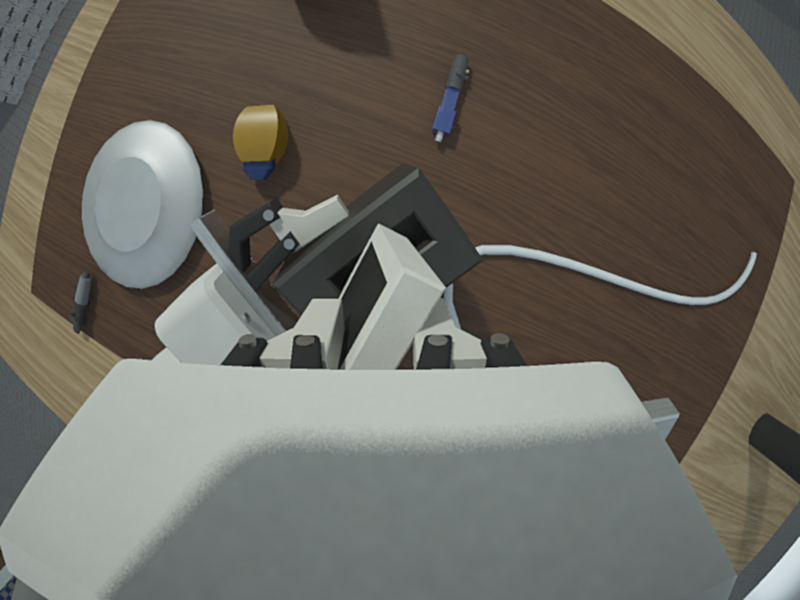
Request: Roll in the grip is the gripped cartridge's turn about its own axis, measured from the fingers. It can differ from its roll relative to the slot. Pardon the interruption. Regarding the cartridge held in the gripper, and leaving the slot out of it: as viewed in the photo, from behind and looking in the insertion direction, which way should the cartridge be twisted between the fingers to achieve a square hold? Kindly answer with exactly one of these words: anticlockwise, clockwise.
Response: anticlockwise
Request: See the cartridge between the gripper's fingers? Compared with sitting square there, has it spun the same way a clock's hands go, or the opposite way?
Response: It has spun the same way as a clock's hands, by 30°.
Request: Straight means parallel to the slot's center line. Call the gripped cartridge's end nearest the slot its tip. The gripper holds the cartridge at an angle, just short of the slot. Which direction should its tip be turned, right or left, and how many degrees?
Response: Right, 2 degrees
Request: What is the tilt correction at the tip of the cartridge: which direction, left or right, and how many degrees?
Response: Right, 2°
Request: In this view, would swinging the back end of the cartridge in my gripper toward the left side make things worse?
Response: No
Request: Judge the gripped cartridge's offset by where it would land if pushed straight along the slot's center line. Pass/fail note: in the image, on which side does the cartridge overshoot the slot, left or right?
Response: Left
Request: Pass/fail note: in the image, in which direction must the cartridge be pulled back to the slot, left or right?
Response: Right
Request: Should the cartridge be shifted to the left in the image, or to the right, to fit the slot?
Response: It should be shifted to the right.
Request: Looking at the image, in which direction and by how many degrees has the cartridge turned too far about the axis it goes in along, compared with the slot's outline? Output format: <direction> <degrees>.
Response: counterclockwise 24
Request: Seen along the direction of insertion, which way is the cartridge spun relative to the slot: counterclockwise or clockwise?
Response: It's spun counterclockwise.
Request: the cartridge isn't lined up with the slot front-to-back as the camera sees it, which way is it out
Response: back, away from the camera
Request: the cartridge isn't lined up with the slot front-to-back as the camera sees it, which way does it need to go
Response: forward, toward the camera
